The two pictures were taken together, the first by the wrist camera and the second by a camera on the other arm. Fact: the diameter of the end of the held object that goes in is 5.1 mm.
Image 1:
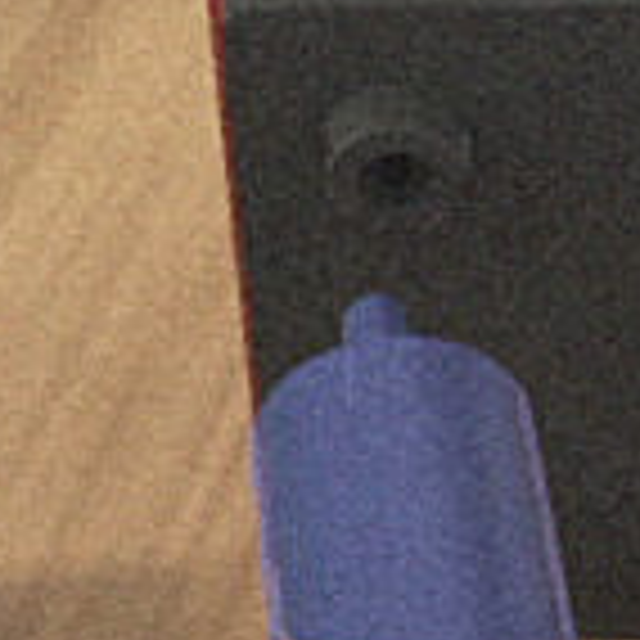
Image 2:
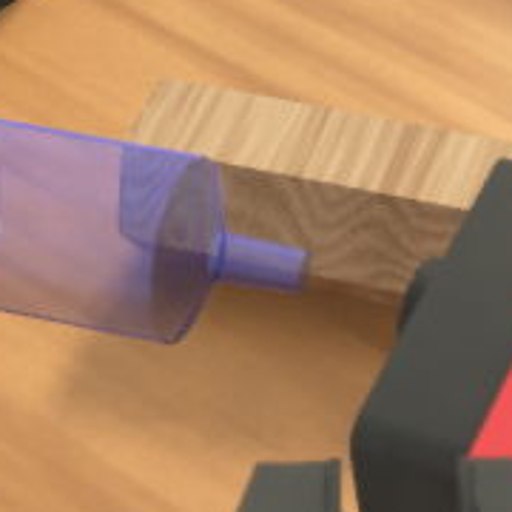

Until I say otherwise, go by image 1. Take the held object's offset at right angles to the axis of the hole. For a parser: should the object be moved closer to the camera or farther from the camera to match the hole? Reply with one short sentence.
It should be moved closer to the camera.
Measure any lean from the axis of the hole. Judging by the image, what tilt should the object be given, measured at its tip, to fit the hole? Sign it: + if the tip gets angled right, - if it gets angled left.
6°
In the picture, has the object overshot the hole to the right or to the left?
It has overshot to the left.
